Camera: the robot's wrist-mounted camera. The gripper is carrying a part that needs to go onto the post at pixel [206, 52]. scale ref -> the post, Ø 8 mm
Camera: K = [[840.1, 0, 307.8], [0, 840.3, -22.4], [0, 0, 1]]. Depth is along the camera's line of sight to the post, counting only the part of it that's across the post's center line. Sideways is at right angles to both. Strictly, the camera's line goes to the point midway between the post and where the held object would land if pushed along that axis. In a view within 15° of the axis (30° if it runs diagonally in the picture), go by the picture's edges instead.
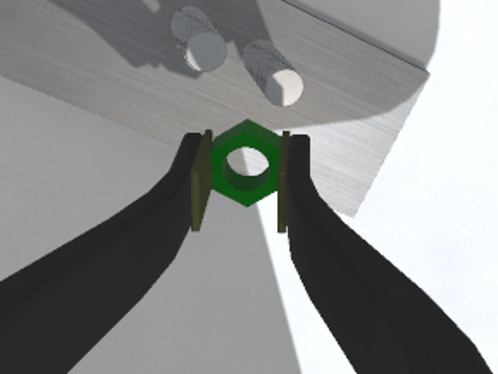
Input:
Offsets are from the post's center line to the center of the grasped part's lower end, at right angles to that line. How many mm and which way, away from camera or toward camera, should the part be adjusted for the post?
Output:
21.2 mm toward the camera.
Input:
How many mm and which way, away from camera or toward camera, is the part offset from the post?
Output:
21.2 mm away from the camera.
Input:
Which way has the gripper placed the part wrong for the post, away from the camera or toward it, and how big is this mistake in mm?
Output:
Away from the camera, 21.2 mm.
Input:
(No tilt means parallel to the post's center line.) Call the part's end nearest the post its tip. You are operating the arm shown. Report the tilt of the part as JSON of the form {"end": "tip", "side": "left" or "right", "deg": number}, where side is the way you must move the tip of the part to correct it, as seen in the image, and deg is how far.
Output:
{"end": "tip", "side": "left", "deg": 15}
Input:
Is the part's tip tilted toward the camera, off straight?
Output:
No.
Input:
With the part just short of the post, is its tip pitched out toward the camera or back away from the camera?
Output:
Back away from the camera
